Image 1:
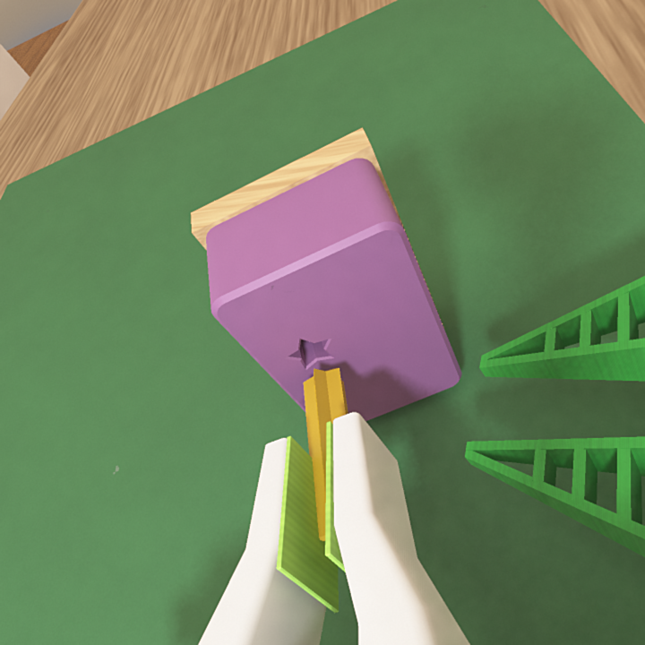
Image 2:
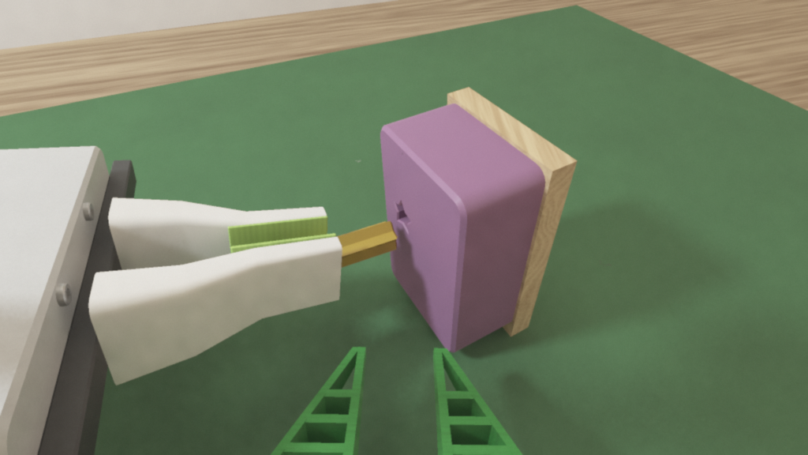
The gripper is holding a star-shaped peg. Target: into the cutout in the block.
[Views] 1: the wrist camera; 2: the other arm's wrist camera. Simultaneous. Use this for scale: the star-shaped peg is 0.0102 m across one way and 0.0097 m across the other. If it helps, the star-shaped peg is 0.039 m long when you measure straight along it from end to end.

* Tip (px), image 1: x=324, y=376
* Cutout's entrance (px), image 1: x=311, y=353
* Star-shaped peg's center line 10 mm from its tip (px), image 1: x=328, y=411
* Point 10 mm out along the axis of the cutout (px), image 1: x=318, y=386
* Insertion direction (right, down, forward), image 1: [-0.20, -0.73, 0.65]
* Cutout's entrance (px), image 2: x=401, y=215
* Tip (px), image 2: x=393, y=233
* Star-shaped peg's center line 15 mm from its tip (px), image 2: x=349, y=247
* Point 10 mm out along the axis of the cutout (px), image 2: x=373, y=226
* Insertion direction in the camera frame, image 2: [0.87, -0.36, 0.33]
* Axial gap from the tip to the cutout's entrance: 3.5 mm
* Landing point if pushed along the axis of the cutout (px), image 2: x=402, y=229
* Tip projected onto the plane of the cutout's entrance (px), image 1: x=321, y=365
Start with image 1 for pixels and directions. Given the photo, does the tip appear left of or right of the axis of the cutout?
Right
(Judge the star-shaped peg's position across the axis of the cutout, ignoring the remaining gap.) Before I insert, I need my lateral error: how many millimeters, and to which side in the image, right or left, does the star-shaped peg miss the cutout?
1.8 mm, right
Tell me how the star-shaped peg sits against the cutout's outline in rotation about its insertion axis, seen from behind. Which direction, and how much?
Counterclockwise, 7 degrees
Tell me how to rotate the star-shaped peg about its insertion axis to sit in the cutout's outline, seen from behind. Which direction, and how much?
Clockwise, 7 degrees
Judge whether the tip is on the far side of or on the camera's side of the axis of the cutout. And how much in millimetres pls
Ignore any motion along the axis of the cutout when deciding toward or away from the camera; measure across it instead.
Far side, 5.8 mm
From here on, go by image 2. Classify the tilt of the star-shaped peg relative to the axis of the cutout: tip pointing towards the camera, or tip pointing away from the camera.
Towards
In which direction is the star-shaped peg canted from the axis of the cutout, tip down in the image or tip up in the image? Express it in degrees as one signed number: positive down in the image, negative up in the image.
4
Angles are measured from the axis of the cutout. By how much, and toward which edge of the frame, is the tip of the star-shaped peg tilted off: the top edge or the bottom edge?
4° toward the bottom edge
